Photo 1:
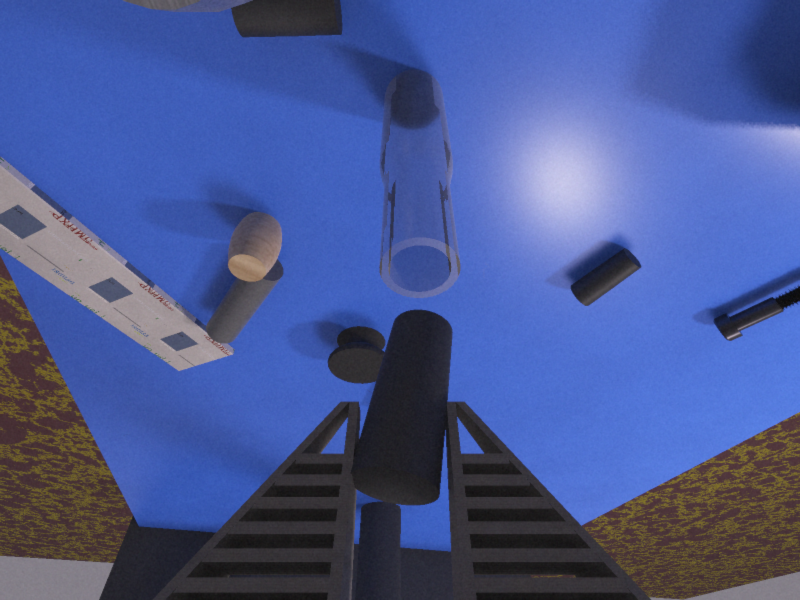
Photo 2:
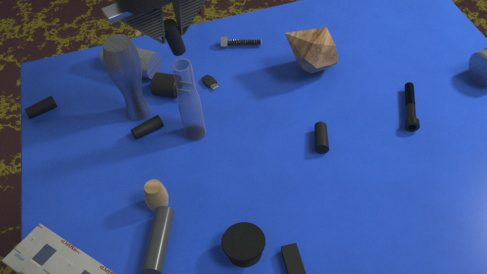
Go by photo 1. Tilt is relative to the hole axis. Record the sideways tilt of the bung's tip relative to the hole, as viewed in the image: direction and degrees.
Right, 10°
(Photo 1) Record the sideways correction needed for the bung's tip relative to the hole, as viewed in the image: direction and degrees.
Left, 10°
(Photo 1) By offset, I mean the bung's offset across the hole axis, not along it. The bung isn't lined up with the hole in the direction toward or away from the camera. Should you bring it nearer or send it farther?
Nearer
